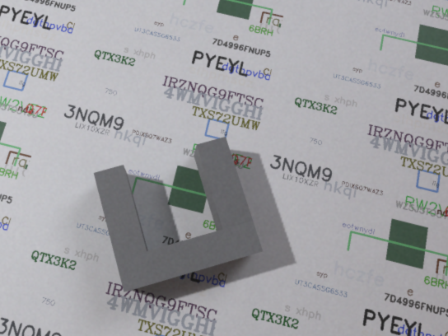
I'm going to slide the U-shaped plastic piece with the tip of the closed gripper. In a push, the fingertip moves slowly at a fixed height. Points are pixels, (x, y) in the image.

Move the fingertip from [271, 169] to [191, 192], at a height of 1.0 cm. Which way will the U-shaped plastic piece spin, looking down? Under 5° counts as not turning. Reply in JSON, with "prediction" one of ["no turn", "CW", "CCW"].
{"prediction": "CCW"}
